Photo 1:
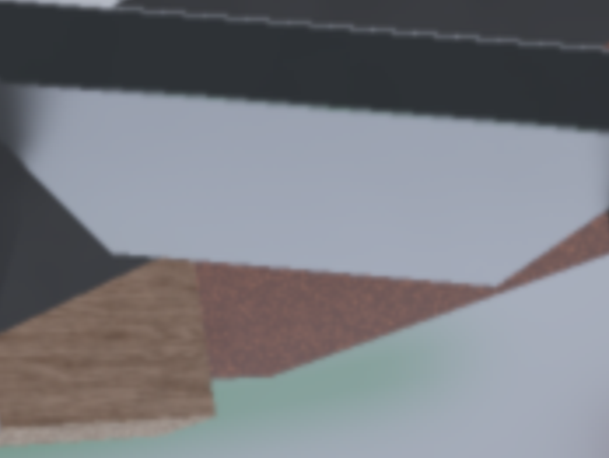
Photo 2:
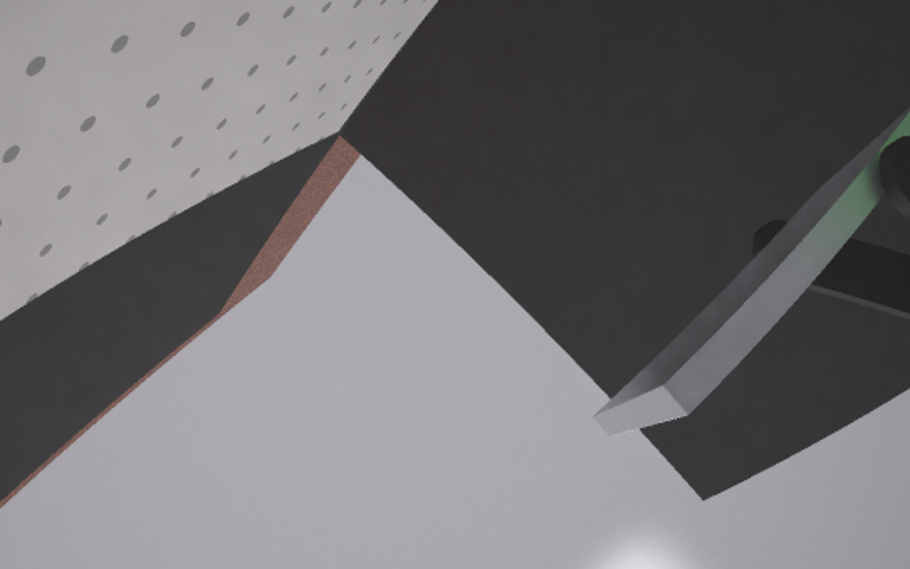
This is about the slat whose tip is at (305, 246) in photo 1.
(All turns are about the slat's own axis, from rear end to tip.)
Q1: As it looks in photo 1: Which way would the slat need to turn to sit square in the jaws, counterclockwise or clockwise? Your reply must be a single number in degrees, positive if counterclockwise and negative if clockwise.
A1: +5

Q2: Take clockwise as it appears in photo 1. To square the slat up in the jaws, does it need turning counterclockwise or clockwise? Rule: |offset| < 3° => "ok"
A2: Counterclockwise

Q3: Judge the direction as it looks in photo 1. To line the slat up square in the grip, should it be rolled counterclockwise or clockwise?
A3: Counterclockwise

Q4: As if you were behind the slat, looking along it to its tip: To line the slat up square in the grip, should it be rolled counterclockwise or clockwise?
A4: Counterclockwise
